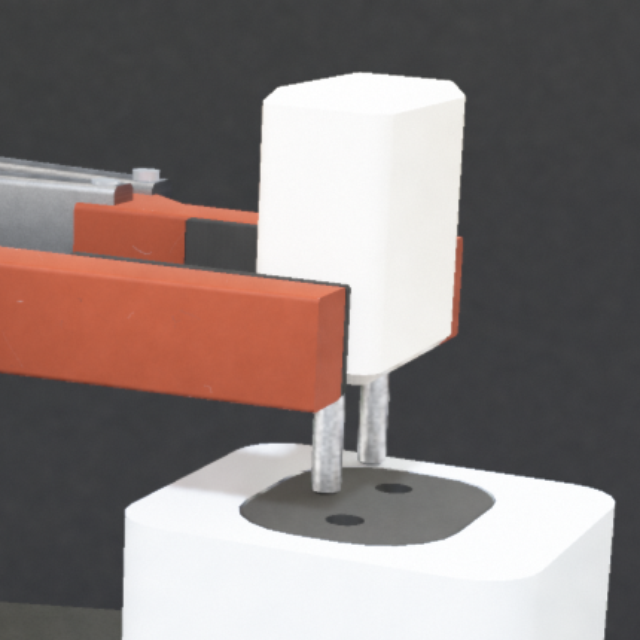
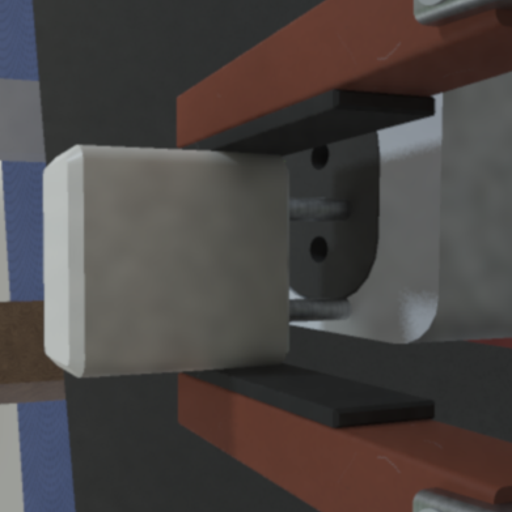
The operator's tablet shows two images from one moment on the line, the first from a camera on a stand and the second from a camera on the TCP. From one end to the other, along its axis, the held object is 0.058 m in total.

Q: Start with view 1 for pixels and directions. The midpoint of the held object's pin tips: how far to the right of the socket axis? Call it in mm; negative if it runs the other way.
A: -3.3
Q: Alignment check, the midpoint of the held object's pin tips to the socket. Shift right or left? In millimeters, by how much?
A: 3.3 mm right
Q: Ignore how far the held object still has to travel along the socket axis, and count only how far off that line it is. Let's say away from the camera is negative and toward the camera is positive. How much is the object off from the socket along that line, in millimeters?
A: -13.5 mm
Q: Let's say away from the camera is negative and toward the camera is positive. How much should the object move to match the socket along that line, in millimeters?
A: +13.5 mm
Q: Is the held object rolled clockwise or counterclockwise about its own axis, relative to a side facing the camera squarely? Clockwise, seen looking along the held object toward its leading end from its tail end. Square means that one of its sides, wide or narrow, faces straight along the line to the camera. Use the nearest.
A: Clockwise
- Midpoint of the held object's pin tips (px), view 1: (348, 476)
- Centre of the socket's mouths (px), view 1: (369, 503)
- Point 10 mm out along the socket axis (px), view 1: (373, 436)
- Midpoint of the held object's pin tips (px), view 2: (345, 259)
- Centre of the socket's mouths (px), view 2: (319, 202)
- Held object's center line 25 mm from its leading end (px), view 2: (230, 260)
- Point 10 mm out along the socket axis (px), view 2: (276, 202)
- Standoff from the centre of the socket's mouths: 0.2 mm
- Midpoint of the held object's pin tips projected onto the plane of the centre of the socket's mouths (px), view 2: (346, 259)
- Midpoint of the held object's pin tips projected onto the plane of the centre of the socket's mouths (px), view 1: (348, 477)
